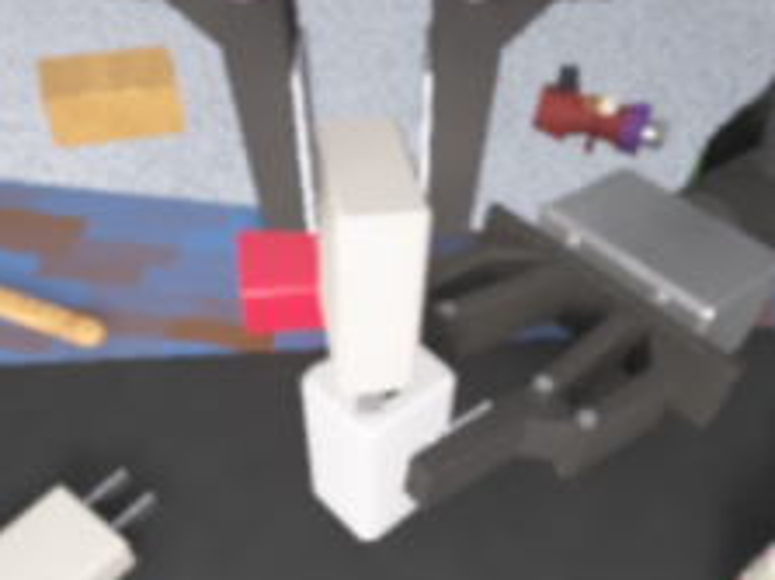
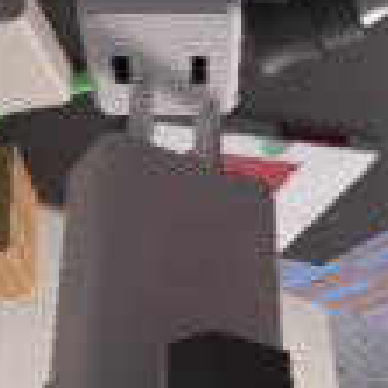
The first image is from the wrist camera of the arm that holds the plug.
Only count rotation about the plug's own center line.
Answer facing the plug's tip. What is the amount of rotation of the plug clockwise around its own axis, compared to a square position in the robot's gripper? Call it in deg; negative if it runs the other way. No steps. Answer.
+12
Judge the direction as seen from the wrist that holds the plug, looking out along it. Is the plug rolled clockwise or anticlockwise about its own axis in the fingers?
Anticlockwise
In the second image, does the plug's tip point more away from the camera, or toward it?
Away
